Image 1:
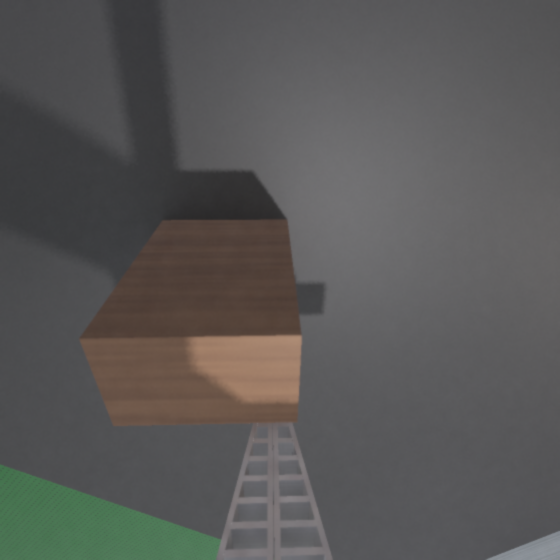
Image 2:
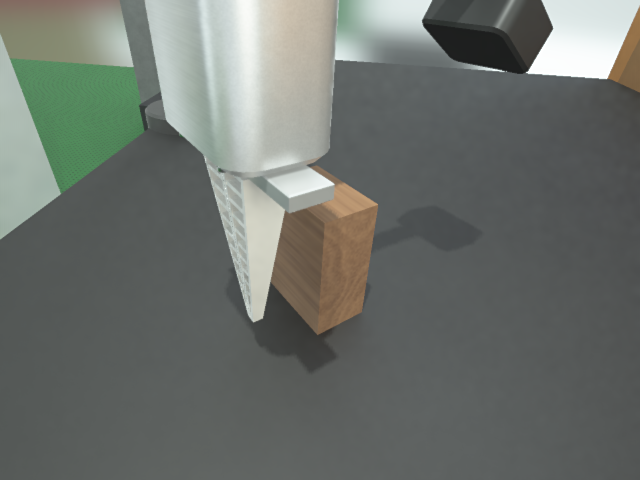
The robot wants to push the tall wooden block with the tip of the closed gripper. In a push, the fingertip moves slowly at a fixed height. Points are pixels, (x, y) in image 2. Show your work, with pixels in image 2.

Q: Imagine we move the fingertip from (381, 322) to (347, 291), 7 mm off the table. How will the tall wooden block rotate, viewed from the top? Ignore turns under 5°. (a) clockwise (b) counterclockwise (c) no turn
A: Center of mass: (317, 248)
Looking along the push, its line passes 15 mm right of the center of mass.
Pushing on the right turns it counterclockwise.
Answer: b
